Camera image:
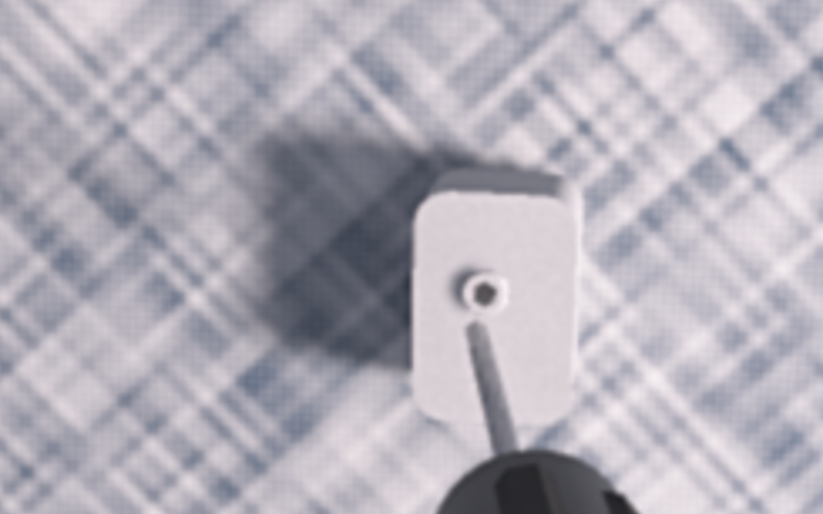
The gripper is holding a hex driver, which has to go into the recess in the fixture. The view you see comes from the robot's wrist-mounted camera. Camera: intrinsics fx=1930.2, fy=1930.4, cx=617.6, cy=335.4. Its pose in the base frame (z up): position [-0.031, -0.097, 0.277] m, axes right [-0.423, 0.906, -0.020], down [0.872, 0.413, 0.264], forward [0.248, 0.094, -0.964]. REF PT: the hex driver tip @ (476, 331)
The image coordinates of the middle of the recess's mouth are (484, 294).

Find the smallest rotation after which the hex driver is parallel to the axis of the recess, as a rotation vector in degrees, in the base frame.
[8, 4, 0]
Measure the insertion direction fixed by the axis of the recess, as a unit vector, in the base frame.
[0.00, 0.00, -1.00]
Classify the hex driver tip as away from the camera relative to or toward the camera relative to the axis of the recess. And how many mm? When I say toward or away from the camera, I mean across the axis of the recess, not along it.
Away, 2 mm
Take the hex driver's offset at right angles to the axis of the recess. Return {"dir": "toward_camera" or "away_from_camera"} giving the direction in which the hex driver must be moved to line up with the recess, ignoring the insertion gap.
{"dir": "toward_camera"}
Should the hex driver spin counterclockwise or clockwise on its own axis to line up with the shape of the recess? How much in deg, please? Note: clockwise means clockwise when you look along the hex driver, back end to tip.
Unclear from this view: probably between 21° clockwise and 14° counterclockwise. I'd look again from closer, or from another side.
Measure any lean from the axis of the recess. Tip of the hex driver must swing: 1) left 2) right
2
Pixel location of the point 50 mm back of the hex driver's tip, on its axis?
(507, 454)
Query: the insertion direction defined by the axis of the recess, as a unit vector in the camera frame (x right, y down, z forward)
[0.02, -0.26, 0.96]
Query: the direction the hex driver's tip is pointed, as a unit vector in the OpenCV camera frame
[-0.14, -0.27, 0.95]
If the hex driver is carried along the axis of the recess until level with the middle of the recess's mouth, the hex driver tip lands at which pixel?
(483, 308)
